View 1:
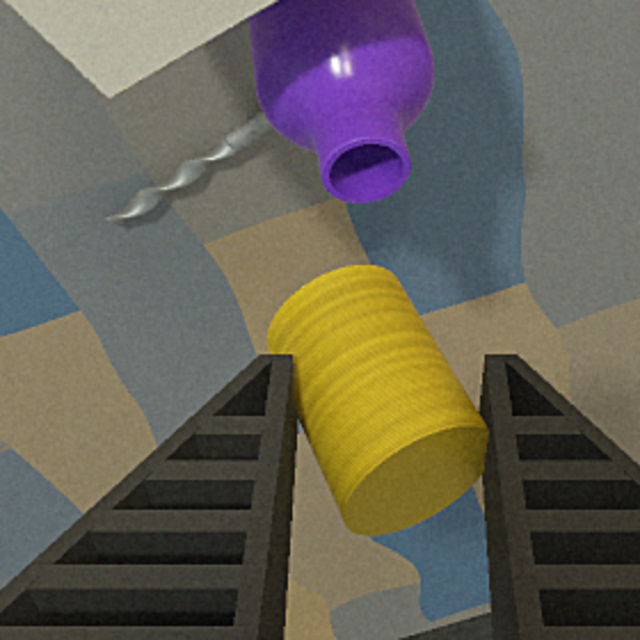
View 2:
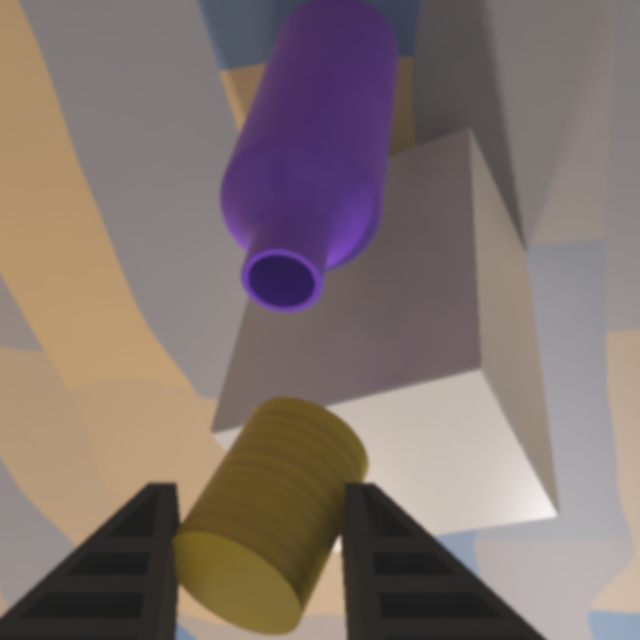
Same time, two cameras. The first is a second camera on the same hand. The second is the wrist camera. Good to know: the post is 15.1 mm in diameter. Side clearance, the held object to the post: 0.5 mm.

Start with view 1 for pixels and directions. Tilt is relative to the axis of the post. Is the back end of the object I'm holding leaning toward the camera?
No.
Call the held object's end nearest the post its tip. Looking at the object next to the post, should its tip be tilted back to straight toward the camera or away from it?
Its tip should be tilted back away from the camera.
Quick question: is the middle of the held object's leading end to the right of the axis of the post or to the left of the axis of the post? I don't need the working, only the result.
Left
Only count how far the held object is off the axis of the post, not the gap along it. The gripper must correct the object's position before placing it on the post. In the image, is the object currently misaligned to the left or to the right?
To the left
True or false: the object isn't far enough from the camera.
True
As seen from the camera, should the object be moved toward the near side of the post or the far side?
far
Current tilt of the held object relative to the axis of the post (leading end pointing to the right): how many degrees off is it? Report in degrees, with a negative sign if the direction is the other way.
-15
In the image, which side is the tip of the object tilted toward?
Left
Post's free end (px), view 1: (366, 172)
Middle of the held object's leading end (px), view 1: (334, 316)
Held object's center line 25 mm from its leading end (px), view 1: (418, 476)
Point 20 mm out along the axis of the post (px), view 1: (387, 264)
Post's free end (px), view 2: (281, 281)
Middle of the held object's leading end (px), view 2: (308, 444)
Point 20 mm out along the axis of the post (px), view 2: (262, 359)
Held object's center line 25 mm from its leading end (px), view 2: (234, 580)
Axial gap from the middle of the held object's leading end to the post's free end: 31.9 mm
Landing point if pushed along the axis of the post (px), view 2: (330, 307)
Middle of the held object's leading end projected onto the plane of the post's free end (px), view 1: (309, 157)
